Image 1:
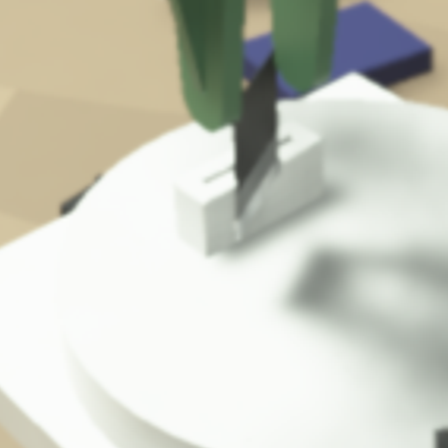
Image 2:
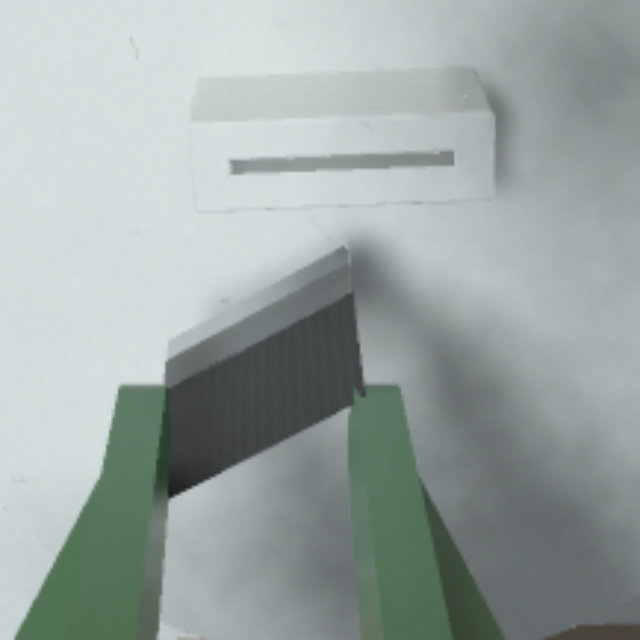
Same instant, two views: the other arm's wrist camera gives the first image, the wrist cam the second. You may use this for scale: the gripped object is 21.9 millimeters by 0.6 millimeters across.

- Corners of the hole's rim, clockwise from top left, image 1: [201, 180], [289, 134], [295, 138], [206, 183]
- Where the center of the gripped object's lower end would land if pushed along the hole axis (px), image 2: [257, 288]
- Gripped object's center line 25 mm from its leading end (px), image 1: [255, 90]
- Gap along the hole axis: 1.5 mm
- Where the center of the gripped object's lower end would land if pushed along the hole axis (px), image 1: [259, 210]

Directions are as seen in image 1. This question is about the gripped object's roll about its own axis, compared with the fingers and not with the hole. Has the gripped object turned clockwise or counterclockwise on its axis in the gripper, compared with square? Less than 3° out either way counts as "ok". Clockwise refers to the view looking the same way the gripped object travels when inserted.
Counterclockwise
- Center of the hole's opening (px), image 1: [249, 158]

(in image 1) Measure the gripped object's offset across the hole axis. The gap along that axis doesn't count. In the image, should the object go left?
Yes

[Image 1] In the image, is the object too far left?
No
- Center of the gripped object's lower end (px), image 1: [258, 203]
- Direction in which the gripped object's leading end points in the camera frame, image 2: [0.00, -0.36, 0.93]
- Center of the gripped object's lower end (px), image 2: [257, 295]
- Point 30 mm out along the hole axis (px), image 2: [361, 308]
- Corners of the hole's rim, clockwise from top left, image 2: [230, 161], [453, 152], [453, 166], [231, 175]

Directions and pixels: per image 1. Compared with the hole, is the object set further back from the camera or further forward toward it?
Further forward

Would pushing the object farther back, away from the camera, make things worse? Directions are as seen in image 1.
No
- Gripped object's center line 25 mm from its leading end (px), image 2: [256, 431]

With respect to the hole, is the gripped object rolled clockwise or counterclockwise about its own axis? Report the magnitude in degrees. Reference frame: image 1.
Counterclockwise, 29°

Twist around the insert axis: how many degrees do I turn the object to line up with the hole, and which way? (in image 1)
29°, clockwise
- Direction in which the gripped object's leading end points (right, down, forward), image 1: [0.03, 0.83, 0.56]
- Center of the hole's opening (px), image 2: [342, 164]

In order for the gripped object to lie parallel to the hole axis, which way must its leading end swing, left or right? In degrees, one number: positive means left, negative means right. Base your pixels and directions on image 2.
0
